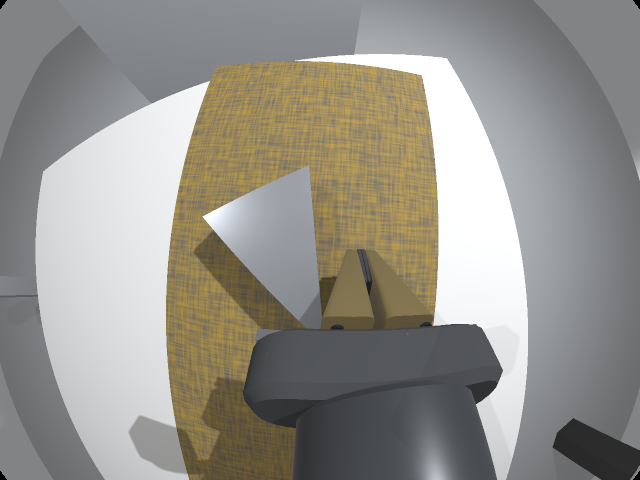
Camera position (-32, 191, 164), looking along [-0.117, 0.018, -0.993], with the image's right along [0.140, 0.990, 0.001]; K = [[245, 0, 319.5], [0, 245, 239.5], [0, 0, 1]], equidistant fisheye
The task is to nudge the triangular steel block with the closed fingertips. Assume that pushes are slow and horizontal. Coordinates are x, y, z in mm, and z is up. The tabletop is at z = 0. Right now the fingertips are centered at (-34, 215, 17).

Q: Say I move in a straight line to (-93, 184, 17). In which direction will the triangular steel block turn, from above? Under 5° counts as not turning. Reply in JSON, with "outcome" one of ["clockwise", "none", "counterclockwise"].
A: {"outcome": "counterclockwise"}

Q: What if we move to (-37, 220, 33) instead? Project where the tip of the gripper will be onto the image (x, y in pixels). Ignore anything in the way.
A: (372, 252)

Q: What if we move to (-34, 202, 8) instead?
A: (336, 264)
